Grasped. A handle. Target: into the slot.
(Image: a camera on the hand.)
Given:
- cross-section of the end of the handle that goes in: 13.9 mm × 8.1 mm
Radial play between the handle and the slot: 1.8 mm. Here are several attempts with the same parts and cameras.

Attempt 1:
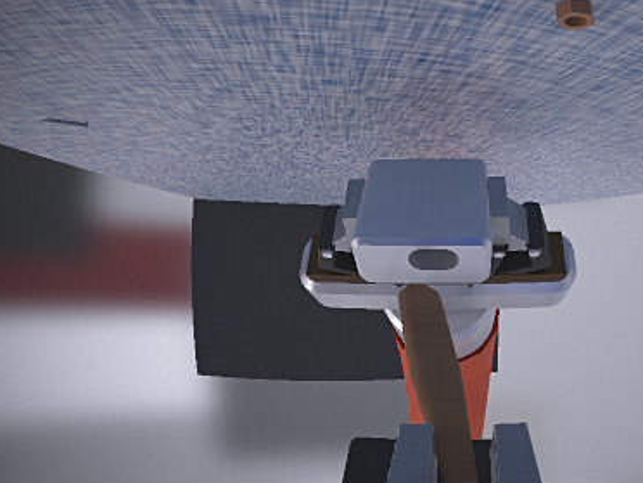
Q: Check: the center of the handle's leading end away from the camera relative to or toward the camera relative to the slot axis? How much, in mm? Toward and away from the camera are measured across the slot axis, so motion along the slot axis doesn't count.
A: away, 0.7 mm

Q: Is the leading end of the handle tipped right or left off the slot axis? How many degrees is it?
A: left, 10 degrees

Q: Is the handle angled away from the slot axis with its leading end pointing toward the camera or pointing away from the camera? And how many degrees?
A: away, 17 degrees

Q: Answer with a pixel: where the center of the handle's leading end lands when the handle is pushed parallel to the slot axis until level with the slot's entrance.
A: x=419, y=260

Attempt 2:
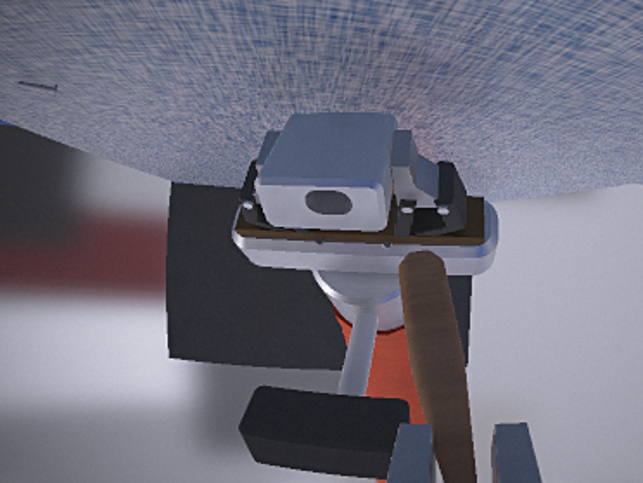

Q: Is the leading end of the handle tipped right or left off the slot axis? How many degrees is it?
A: left, 10 degrees

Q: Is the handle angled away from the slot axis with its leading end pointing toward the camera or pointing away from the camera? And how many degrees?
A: away, 4 degrees

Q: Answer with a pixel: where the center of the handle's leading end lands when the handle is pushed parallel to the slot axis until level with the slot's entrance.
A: x=424, y=202

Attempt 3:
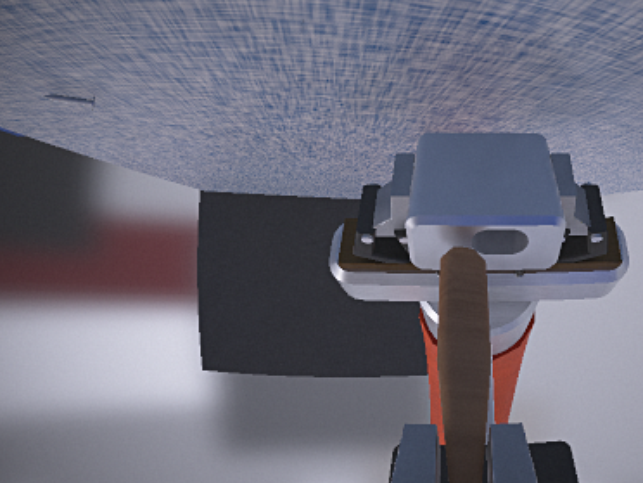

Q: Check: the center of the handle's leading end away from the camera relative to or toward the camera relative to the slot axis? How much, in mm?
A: away, 1.4 mm

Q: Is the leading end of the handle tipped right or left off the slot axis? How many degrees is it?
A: left, 1 degree

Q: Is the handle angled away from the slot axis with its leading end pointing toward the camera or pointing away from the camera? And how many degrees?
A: 0 degrees

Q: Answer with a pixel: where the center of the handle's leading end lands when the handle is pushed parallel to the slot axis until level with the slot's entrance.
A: x=463, y=246

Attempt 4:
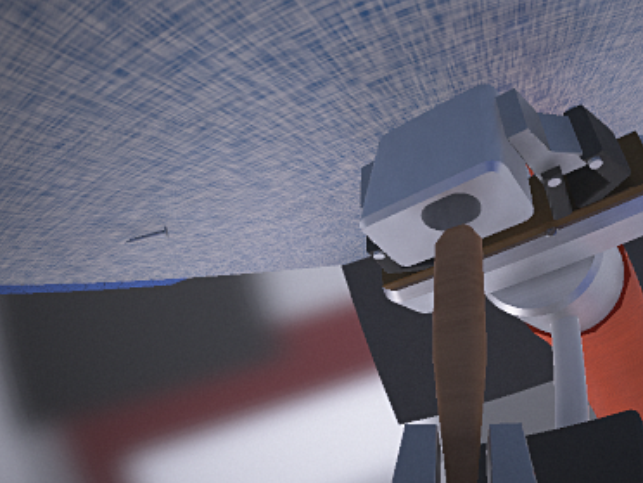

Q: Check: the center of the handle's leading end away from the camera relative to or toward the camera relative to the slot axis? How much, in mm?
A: away, 5.2 mm

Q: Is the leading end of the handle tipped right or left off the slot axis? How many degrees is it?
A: left, 1 degree

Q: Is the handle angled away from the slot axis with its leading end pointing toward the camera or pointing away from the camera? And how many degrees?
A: toward, 11 degrees

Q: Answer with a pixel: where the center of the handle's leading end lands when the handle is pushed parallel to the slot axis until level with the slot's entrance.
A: x=458, y=225
